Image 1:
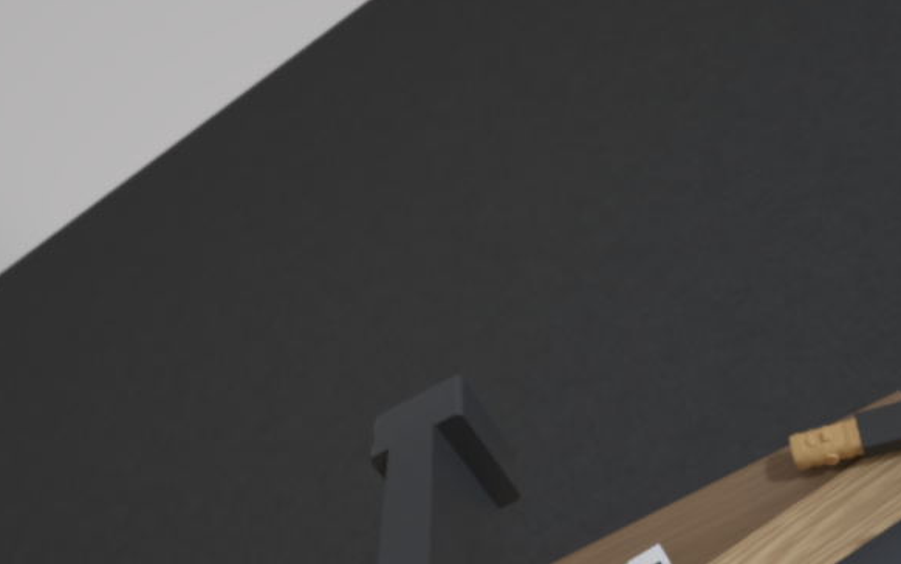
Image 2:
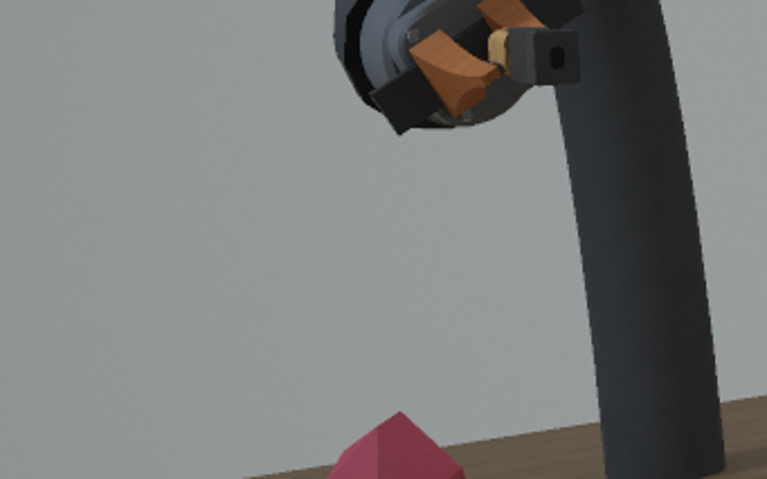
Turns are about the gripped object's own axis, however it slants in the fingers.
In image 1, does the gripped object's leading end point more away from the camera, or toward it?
away

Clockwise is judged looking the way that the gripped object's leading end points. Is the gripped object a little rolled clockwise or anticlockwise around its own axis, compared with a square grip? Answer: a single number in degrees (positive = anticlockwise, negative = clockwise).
30.1

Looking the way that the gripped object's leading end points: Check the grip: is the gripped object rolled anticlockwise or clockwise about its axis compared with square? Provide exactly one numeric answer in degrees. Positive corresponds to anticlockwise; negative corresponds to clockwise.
30.1

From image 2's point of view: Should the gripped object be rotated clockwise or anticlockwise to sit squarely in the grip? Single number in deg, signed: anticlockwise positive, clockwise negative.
30.1
